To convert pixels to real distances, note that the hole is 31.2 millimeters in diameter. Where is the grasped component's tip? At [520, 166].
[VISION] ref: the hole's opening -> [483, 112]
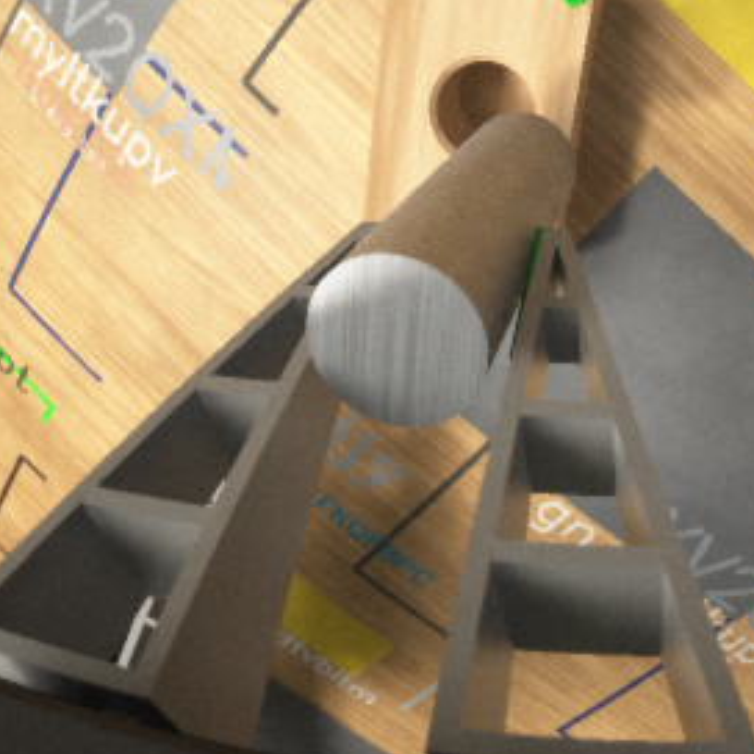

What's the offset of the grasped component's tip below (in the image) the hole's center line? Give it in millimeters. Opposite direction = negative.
+10.0
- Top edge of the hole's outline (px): [481, 61]
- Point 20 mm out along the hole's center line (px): [467, 126]
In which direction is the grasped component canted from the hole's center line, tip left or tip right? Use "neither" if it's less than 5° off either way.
neither
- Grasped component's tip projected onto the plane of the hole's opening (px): [536, 144]
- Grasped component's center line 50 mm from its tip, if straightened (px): [479, 224]
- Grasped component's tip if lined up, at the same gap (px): [462, 131]
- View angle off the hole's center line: 17°
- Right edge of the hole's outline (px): [534, 112]
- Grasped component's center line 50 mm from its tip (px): [479, 224]
